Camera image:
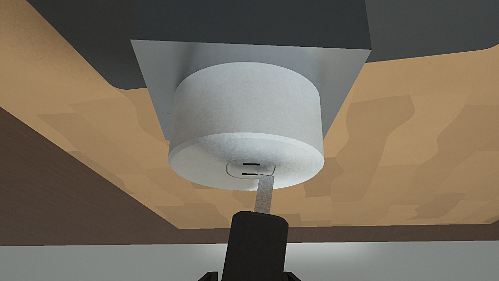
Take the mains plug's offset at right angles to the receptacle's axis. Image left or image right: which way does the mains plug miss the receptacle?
Image right
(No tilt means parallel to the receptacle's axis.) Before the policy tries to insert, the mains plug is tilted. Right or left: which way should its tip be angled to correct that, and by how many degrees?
Left, 8 degrees
